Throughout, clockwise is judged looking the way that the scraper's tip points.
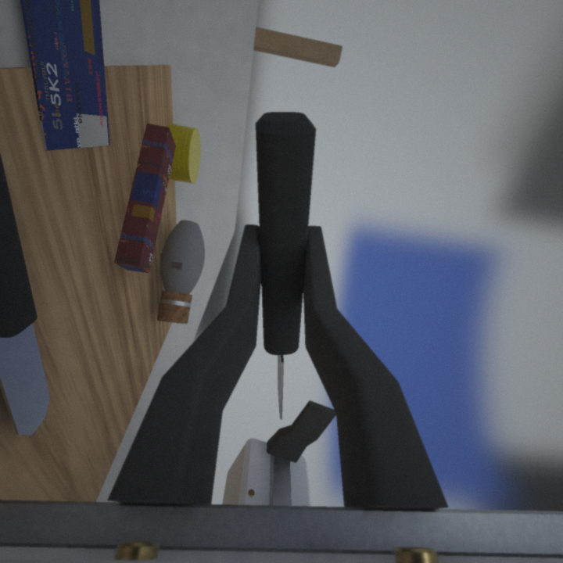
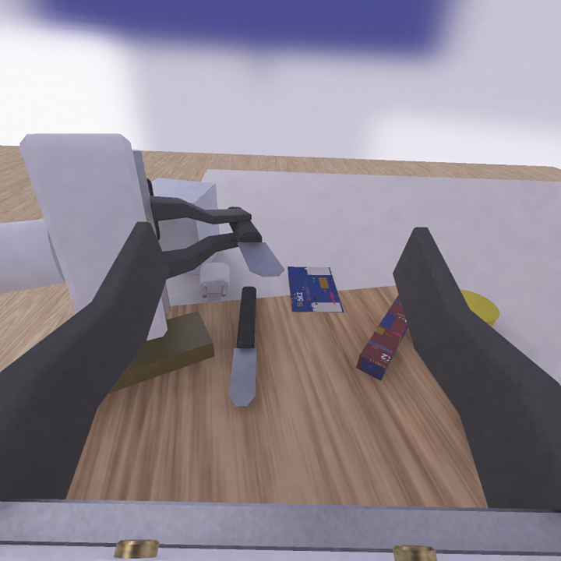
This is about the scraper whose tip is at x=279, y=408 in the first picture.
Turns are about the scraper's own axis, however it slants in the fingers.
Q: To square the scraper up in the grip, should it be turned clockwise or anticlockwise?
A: clockwise
